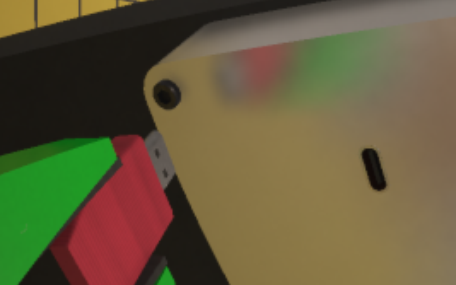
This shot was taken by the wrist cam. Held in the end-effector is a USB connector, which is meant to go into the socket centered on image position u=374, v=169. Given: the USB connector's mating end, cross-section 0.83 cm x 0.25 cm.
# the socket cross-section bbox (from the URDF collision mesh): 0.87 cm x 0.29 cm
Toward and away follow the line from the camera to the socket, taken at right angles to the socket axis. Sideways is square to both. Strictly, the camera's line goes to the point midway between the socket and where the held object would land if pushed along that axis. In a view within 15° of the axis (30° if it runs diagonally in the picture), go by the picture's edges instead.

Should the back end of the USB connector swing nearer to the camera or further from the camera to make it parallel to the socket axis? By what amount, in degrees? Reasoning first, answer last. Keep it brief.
If it were straight, the USB connector would be seen about 45° from end-on
It's seen about 42° from end-on
Its back end leans 45 - 42 = 3° nearer to the camera, so its tip points further from the camera
=> Further, 3°
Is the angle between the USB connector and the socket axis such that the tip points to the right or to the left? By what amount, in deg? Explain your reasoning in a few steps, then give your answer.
Tip at (163, 152)
20 mm back along its center line: (106, 230)
If it were straight, that would be at (99, 229)
The difference has a component of 7.6 px to the right
At about 7.33 px/mm, that's 7.6 / 7.33 = 1.0 mm
Its back end leans asin(1.0 / 20) = 3° that way, so its tip points to the left
=> Left, 3°
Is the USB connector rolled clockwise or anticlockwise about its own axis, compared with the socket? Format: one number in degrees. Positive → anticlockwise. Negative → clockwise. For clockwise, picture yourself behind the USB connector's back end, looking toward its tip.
-3
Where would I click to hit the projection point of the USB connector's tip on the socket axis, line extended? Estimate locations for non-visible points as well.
(360, 213)
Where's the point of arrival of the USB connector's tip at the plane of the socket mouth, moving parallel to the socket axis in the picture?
(194, 116)
